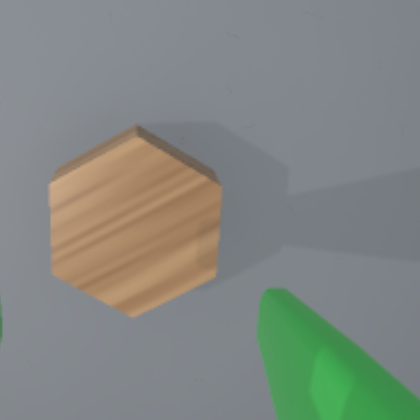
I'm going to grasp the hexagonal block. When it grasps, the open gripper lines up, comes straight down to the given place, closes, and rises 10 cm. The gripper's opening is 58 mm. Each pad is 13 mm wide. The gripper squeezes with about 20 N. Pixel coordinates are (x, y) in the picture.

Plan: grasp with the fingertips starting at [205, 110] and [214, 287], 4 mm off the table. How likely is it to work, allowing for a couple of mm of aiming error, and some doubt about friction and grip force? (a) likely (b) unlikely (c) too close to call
c
